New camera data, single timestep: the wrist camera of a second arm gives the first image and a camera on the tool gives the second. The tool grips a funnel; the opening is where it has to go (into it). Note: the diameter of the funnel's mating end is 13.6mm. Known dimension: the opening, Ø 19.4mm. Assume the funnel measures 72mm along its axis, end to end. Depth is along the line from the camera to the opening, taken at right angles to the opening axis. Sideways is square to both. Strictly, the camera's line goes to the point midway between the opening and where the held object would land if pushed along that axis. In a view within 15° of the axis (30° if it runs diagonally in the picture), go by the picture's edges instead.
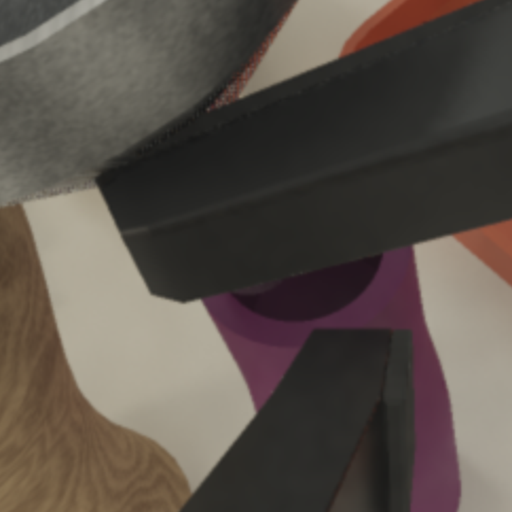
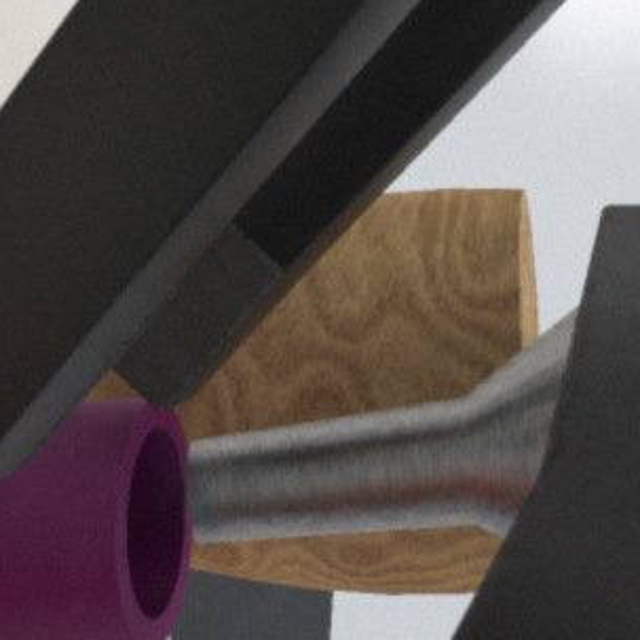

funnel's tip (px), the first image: (252, 249)
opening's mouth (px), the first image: (300, 244)
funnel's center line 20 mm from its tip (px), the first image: (190, 162)
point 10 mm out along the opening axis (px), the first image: (284, 200)
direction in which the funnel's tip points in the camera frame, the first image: [0.13, 0.35, 0.93]
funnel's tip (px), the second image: (197, 491)
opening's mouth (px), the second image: (157, 521)
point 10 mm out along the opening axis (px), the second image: (251, 517)
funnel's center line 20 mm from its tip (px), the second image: (380, 470)
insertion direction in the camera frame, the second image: [-1.00, 0.06, 0.06]
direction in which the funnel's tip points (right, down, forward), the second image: [-0.99, 0.10, -0.04]
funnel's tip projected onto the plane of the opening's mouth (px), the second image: (170, 492)
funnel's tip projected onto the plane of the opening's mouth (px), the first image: (258, 261)

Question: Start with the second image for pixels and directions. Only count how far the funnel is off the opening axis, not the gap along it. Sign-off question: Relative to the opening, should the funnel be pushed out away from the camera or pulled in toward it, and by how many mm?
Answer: In toward the camera, 4.2 mm

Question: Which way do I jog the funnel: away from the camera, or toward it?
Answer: toward

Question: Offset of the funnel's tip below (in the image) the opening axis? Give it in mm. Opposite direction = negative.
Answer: -2.9

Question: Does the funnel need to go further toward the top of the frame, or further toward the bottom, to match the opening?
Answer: Further toward the bottom

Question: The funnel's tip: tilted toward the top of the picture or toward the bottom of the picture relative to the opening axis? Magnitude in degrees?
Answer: 4 degrees down

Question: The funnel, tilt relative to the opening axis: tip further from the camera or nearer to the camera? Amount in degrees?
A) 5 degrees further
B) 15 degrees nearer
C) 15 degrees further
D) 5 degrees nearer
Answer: D

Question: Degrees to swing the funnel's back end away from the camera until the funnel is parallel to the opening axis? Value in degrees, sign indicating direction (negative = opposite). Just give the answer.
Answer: -5

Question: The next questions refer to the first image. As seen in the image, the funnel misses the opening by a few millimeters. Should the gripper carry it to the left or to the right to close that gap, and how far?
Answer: To the right, 5.1 mm

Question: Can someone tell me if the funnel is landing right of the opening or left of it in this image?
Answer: It's landing left of it.

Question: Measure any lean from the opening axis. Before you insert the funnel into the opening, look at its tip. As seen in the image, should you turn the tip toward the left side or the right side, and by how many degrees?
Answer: The left side, 6 degrees

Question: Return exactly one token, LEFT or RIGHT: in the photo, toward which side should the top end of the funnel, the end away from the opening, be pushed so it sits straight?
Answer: RIGHT
